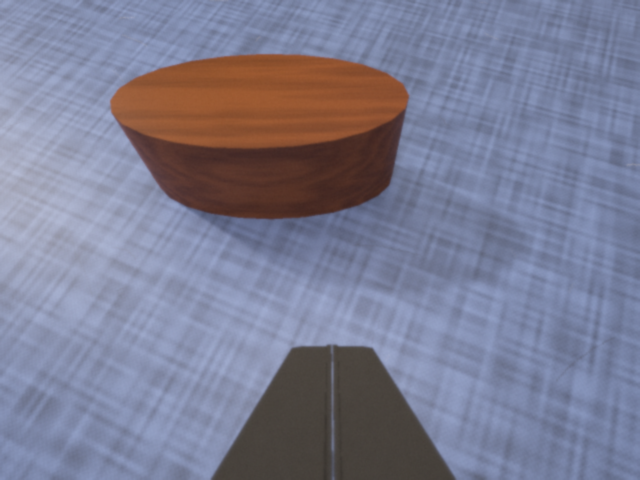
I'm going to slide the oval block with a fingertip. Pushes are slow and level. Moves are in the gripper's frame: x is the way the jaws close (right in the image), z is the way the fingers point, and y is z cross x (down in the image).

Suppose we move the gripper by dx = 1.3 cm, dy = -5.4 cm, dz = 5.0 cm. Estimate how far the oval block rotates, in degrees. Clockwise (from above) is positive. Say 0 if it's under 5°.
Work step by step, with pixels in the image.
The push goes from (332, 354) to (374, 96).
In the image, it goes mostly up.
The center of mass is at (267, 141). Projected to the push's height, it's at (261, 112).
The push's line passes right of the center of mass.
Pushing up, right of the center of mass, turns it counterclockwise.
Answer: -25
